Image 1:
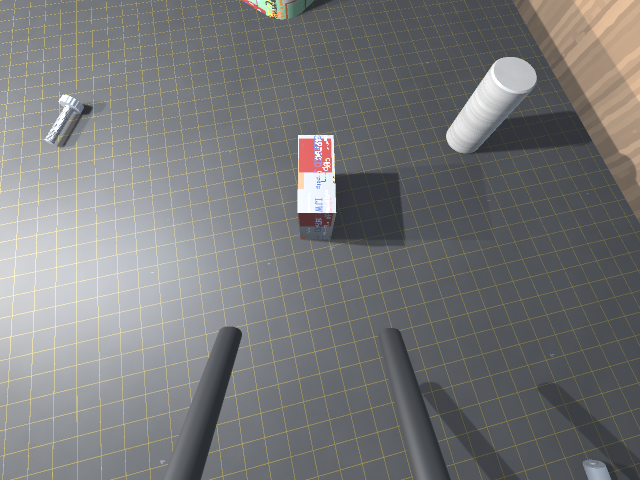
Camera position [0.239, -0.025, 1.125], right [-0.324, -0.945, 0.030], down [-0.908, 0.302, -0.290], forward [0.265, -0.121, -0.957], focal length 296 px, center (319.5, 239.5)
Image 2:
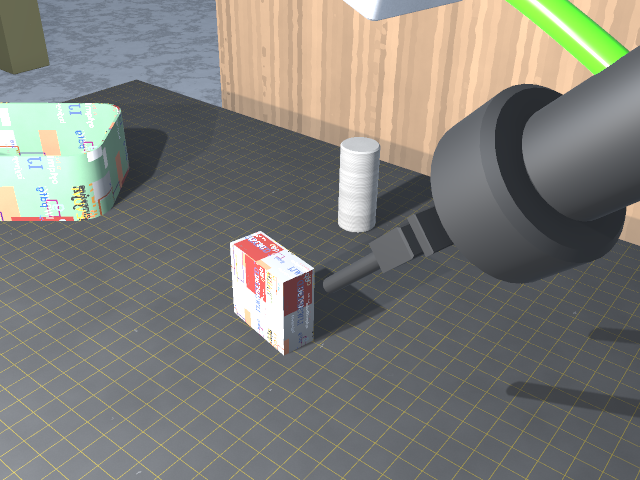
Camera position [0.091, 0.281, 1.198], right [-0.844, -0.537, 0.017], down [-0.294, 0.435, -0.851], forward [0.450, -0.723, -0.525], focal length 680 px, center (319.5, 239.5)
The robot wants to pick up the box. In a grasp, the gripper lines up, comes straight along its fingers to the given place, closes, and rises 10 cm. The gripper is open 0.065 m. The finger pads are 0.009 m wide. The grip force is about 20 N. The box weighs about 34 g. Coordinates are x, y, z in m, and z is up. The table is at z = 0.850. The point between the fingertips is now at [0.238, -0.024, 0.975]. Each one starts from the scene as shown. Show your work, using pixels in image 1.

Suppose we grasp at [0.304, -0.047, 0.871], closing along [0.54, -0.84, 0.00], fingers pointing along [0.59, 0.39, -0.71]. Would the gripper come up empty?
Open fingertips: [287, 278] and [333, 222]
Their height above the table: 0.021 m
Way in: clear.
The fingers overlap it by 0.011 m from their tips.
They only catch its edge, so the first finger pushes it aside.
Answer: Yes

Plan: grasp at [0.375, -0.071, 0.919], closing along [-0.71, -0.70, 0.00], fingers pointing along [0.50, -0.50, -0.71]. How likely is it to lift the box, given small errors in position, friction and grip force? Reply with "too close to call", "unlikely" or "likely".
Open fingertips: [276, 127] and [348, 159]
Their height above the table: 0.069 m
Way in: clear.
The fingers overlap it by 0.003 m from their tips.
They meet a corner or a slope.
That's too steep for friction to hold.
Answer: unlikely

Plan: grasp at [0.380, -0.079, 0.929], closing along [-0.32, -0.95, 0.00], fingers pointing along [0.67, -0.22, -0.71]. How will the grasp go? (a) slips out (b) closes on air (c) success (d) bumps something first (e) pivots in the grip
Open fingertips: [278, 127] and [361, 128]
Their height above the table: 0.079 m
Way in: clear.
Between the pads: nothing. They close 0.011 m to the side of it.
Answer: b

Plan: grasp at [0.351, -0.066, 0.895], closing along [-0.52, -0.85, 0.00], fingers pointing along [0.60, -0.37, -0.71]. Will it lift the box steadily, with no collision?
Open fingertips: [279, 177] and [352, 193]
Their height above the table: 0.045 m
Way in: clear.
The fingers overlap it by 0.037 m from their tips.
Width at the pads: 0.033 m
Once gripped, the pads press on it about 5° from head-on.
Weight: about 34 g
Center of mass: [315, 191]
The pads can hold that.
Answer: Yes

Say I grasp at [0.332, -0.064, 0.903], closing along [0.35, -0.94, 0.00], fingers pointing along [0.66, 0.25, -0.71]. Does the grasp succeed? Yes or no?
Open fingertips: [288, 225] and [350, 179]
Their height above the table: 0.053 m
Way in: clear.
The fingers overlap it by 0.024 m from their tips.
Width at the pads: 0.036 m
Once gripped, the pads press on it about 15° from head-on.
Weight: about 34 g
Center of mass: [315, 191]
The pads can hold that.
Answer: Yes
